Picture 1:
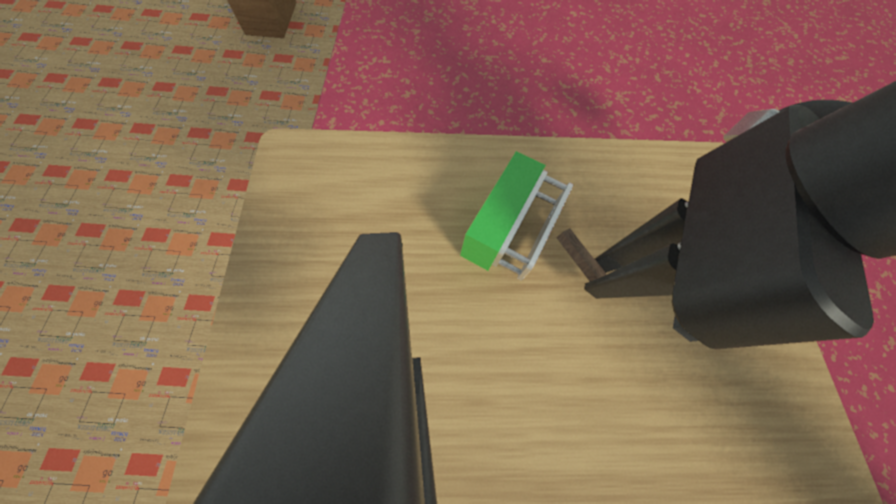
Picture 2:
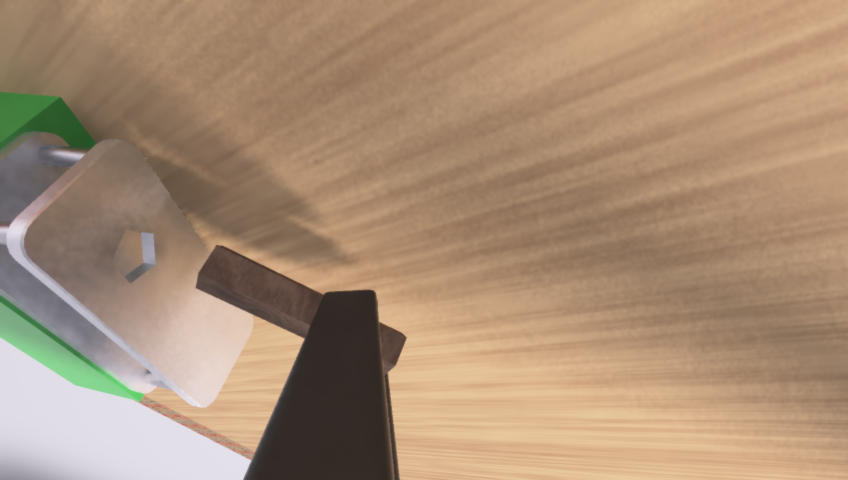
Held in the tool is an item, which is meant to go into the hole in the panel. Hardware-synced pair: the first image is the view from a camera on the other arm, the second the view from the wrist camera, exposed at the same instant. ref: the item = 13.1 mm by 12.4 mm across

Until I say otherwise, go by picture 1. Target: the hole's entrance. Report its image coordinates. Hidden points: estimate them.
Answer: [556, 214]
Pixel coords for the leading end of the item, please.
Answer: [563, 233]
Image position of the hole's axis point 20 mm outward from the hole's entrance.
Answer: [579, 225]
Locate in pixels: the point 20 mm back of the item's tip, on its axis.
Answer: [578, 253]
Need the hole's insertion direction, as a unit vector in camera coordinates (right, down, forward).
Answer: [-0.87, -0.47, 0.15]
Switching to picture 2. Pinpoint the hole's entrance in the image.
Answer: [135, 255]
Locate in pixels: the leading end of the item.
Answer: [208, 264]
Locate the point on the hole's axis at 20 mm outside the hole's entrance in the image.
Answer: [206, 266]
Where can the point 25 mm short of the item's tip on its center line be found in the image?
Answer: [297, 306]
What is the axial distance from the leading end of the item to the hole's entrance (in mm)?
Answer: 12.1
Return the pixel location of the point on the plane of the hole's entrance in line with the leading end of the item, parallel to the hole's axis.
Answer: [169, 257]
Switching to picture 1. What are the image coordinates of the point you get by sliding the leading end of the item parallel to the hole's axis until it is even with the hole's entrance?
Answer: [549, 226]
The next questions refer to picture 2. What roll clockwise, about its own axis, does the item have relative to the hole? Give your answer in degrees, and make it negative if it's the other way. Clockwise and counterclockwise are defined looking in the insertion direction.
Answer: 4
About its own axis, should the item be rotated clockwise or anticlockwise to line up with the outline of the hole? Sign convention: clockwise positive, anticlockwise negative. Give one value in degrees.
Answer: -4
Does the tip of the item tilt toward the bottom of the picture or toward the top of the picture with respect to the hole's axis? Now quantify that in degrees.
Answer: 17° up
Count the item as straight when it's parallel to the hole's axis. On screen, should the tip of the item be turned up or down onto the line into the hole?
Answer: down
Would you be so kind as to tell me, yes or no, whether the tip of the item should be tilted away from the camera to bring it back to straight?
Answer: Yes
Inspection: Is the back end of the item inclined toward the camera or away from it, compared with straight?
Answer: The back end is inclined 26° away from the camera.
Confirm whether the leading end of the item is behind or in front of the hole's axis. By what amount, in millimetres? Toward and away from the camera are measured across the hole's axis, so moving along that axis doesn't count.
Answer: 11.0 mm behind
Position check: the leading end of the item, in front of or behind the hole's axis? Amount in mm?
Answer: 11.0 mm behind
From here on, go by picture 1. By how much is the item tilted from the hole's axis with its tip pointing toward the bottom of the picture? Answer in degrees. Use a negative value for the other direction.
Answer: -25
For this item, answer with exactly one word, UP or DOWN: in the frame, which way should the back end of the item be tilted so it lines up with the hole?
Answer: UP
